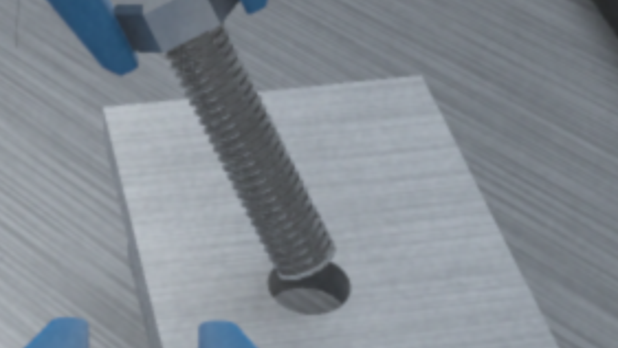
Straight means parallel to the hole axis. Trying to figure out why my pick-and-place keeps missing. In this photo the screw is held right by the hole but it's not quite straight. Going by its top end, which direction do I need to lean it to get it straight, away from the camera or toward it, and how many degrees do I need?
Toward the camera, 15°
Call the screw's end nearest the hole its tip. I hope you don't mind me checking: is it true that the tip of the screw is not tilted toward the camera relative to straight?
No
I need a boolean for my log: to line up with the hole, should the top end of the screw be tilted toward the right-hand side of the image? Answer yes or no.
yes
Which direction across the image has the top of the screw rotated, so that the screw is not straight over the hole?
Left
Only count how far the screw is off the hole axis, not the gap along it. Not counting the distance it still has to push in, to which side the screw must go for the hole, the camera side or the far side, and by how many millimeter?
To the camera side, 1.2 mm.
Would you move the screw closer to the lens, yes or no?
Yes
